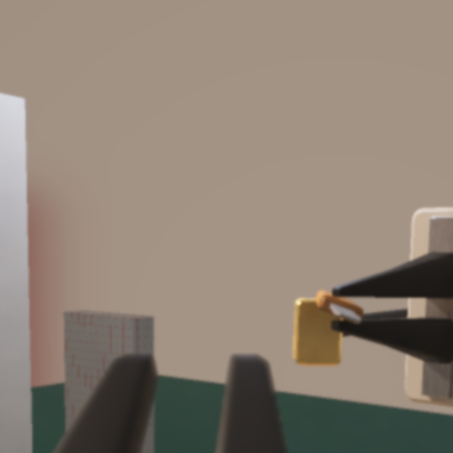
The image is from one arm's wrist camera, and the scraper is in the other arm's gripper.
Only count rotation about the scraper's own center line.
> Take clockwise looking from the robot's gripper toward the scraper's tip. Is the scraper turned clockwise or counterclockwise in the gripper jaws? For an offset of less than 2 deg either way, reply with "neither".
counterclockwise

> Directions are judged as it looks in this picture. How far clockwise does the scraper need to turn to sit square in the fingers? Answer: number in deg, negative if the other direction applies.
-18

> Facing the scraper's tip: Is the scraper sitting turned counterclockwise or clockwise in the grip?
clockwise

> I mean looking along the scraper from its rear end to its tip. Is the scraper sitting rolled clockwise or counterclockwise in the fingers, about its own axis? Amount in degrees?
counterclockwise, 18 deg
